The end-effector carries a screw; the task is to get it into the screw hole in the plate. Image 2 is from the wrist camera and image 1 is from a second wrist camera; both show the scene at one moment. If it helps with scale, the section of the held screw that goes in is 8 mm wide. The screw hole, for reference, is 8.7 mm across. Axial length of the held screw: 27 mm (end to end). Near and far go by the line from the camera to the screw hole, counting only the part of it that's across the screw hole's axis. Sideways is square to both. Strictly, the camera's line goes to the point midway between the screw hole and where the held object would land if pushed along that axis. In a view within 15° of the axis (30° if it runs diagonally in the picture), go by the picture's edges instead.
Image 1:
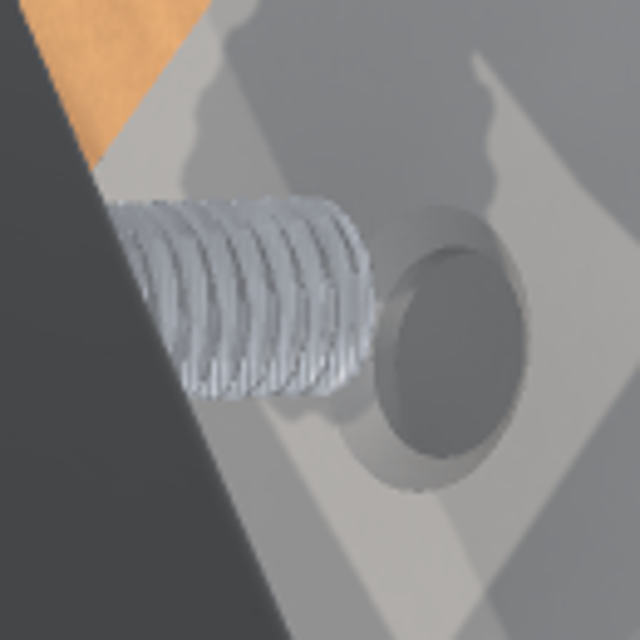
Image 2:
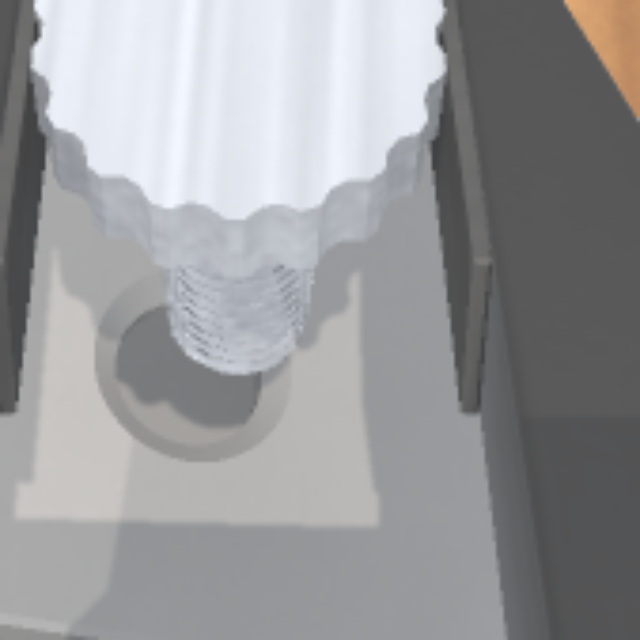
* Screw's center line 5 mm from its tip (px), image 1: (213, 299)

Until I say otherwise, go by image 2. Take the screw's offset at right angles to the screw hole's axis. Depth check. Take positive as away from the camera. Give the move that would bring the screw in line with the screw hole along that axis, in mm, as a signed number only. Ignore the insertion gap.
-1.0

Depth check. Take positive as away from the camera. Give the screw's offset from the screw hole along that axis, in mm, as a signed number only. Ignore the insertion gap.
+1.0
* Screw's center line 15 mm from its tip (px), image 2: (238, 172)
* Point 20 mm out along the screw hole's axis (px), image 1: (22, 268)
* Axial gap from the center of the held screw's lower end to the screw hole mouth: 0.0058 m
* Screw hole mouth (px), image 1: (423, 346)
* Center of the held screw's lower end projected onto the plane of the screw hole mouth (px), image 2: (213, 356)
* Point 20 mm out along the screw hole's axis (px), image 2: (286, 190)
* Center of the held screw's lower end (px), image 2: (238, 311)
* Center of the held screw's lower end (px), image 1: (324, 295)
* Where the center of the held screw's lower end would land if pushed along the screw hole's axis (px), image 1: (433, 317)

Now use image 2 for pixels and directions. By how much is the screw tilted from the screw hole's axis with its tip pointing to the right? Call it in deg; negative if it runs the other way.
12.9
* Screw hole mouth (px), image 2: (193, 362)

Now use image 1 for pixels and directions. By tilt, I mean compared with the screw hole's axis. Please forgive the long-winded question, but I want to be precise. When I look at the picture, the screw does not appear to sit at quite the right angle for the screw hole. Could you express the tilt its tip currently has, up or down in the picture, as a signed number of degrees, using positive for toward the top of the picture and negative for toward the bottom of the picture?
+11.8°

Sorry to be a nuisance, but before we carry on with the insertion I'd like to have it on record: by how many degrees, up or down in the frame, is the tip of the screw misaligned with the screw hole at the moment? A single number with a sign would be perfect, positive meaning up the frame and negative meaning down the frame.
+11.8°
